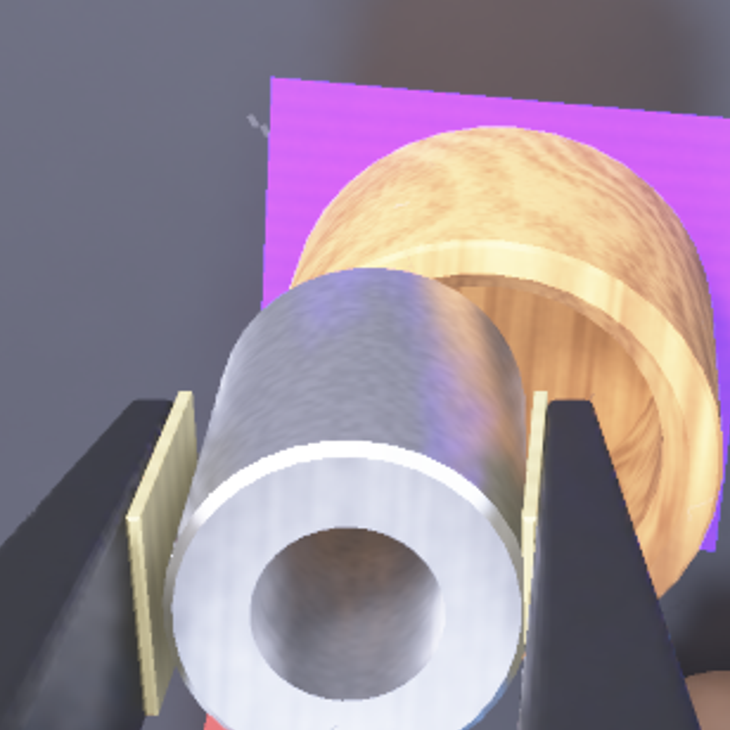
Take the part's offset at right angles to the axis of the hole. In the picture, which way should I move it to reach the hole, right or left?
right
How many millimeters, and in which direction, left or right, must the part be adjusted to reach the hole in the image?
9 mm, right
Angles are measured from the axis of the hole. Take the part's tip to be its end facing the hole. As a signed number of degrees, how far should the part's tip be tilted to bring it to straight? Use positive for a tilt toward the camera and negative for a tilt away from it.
+4°
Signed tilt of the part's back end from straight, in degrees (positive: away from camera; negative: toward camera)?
-4°
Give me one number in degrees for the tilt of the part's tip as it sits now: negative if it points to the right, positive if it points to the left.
+3°
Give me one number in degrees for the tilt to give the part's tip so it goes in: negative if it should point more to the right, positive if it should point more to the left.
-3°
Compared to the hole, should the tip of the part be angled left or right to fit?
Right.
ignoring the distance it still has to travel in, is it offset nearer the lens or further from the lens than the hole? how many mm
nearer the lens, 5 mm
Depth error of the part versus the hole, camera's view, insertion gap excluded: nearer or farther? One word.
nearer
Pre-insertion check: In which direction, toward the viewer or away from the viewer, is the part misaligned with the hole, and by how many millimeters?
Toward the viewer, 5 mm
